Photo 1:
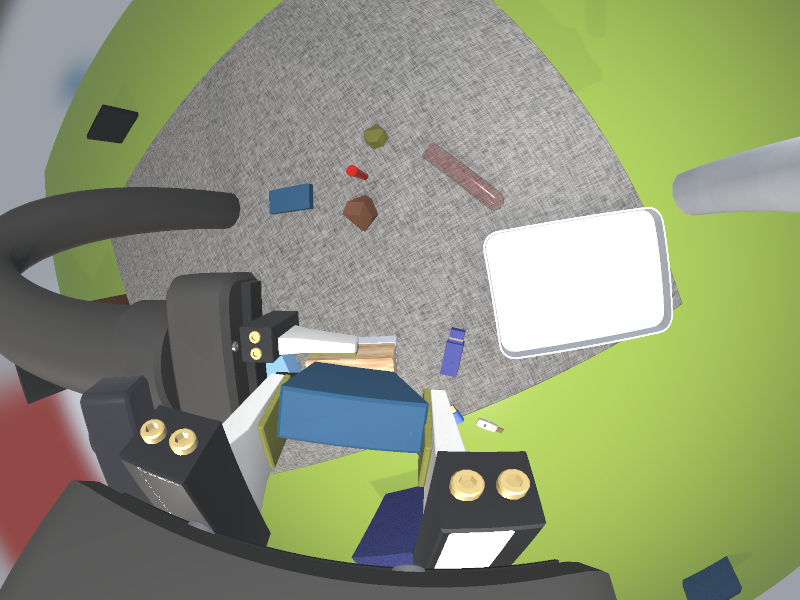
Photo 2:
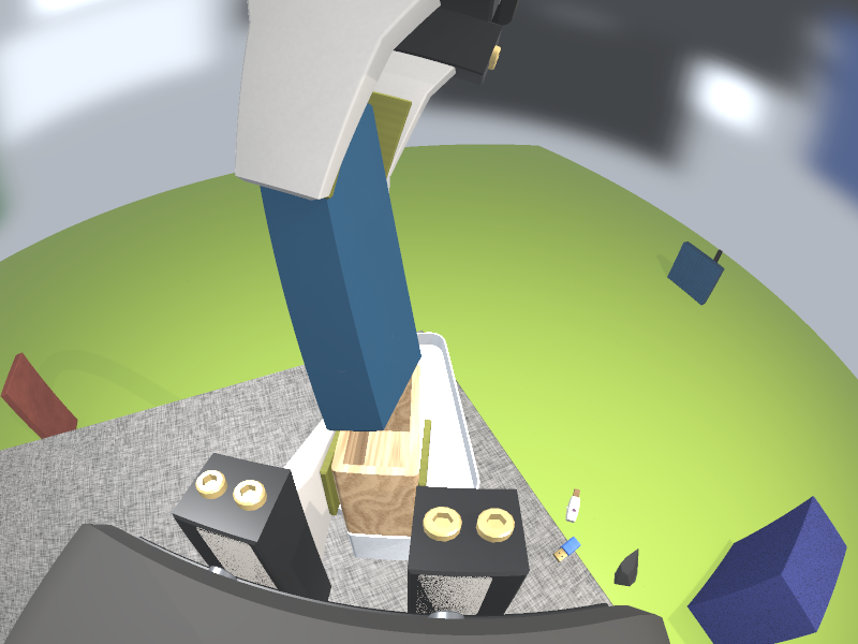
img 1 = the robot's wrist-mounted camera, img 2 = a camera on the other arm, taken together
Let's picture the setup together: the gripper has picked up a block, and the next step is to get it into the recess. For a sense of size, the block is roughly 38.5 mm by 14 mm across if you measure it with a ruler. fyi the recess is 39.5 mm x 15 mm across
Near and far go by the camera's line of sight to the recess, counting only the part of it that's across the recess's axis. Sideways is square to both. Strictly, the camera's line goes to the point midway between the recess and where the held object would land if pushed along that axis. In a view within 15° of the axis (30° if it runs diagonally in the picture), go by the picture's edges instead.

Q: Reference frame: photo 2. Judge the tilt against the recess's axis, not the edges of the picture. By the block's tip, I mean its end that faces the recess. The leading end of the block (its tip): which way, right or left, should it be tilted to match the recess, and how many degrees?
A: Left, 11.2°
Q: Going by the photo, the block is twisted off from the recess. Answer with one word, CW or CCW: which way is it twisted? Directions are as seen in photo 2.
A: CW
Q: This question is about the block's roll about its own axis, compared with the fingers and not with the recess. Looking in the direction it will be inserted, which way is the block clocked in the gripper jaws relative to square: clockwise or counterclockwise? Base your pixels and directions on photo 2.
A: Clockwise
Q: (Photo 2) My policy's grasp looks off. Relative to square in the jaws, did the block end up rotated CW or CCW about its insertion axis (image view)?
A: CW
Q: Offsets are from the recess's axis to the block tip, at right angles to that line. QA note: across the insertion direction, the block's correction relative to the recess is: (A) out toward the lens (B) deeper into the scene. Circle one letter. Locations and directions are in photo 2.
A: A
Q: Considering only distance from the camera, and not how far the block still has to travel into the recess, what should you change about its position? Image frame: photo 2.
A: Move it closer to the camera
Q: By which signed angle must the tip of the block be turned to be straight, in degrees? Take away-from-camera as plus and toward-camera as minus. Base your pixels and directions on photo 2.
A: +11.9°
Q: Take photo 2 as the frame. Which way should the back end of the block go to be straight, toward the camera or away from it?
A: Toward the camera, by 11.9°.
